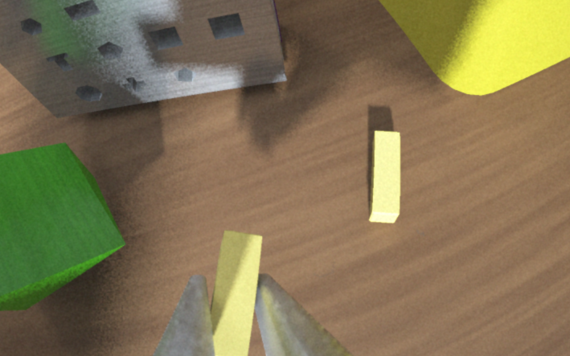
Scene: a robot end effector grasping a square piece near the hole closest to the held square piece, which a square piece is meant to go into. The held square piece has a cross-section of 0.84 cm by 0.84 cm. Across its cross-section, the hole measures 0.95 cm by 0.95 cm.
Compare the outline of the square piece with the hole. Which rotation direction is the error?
Clockwise
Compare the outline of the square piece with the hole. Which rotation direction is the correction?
Counterclockwise
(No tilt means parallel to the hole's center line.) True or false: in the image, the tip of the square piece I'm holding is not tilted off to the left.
True
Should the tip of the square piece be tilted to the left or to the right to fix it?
The tip should be tilted to the left.
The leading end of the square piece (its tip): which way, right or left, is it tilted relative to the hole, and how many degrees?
Right, 7°
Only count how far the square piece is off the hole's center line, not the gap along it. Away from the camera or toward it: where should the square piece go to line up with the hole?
Toward it
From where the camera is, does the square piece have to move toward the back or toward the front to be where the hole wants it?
front
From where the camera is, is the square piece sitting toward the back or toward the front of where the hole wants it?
back
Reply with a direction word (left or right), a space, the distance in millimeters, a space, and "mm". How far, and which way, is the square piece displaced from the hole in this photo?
right 2 mm
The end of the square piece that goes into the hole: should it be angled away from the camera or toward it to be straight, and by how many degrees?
Toward the camera, 11°
